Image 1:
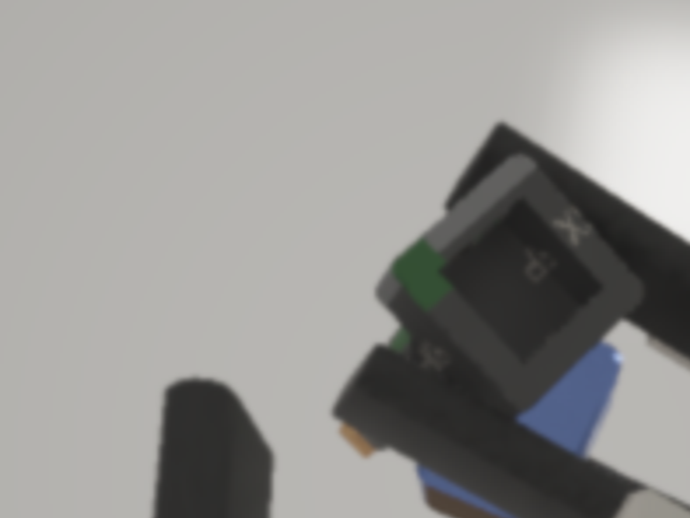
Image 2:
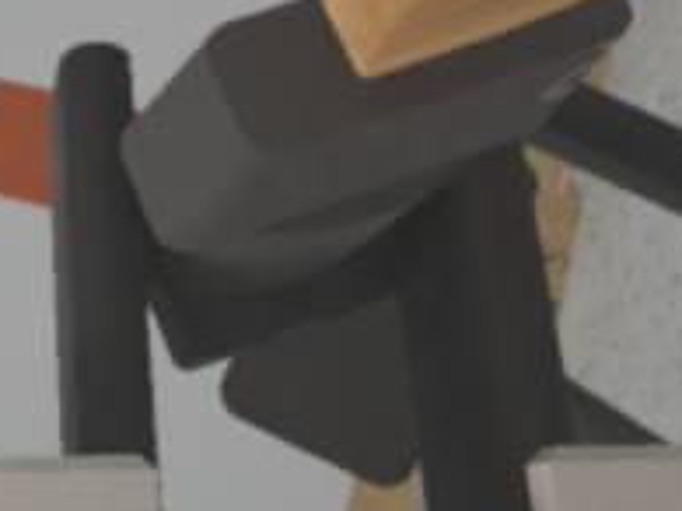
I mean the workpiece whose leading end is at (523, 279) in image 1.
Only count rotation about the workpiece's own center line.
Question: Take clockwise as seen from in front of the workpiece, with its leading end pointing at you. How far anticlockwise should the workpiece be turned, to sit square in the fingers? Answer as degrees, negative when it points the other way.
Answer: 18.3
